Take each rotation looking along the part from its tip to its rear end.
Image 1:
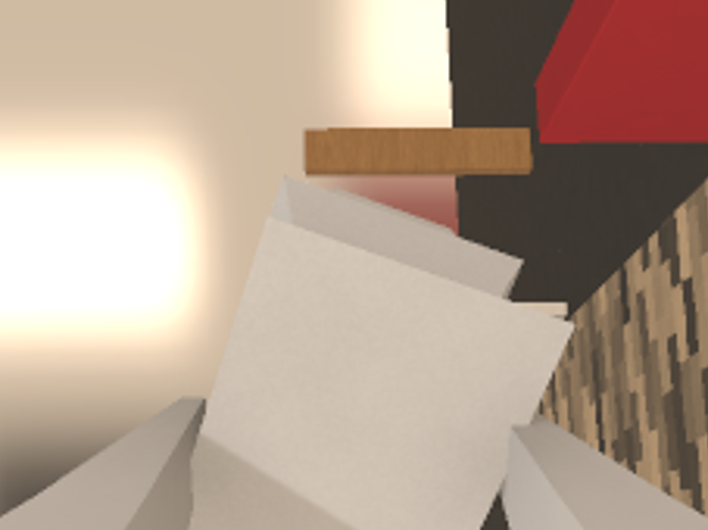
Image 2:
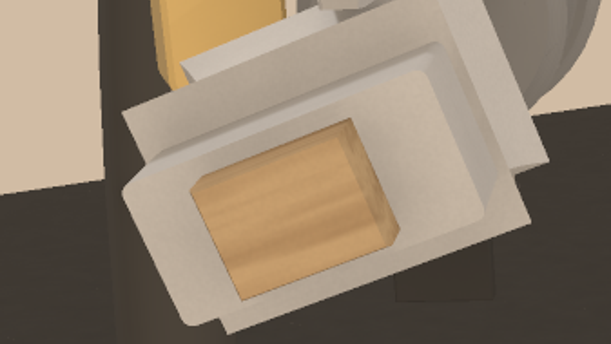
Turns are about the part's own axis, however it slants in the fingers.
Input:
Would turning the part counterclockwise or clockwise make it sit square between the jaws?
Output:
Clockwise
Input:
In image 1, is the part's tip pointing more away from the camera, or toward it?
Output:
Away
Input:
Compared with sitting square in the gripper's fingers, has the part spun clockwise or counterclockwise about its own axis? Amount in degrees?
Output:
19° counterclockwise
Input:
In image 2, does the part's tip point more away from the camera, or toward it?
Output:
Toward
